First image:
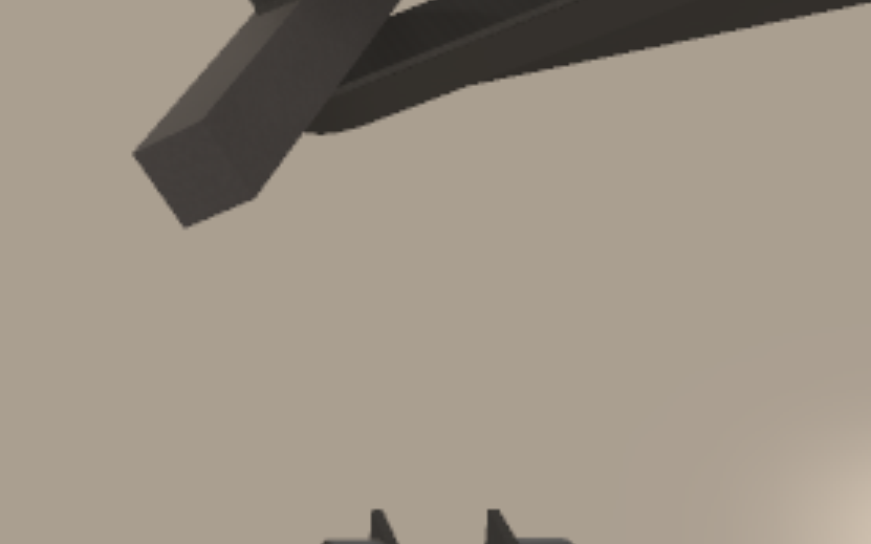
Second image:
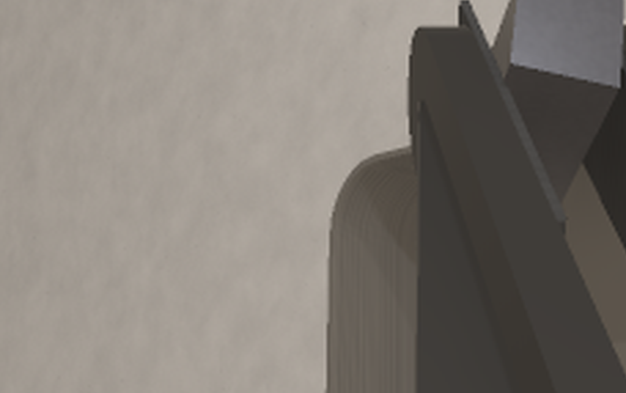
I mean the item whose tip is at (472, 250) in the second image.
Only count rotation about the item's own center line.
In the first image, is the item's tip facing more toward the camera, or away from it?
toward

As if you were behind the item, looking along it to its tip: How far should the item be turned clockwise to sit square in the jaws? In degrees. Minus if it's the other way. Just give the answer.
-14.7

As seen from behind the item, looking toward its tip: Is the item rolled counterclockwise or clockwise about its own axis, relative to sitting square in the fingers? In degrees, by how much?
clockwise, 14.7°
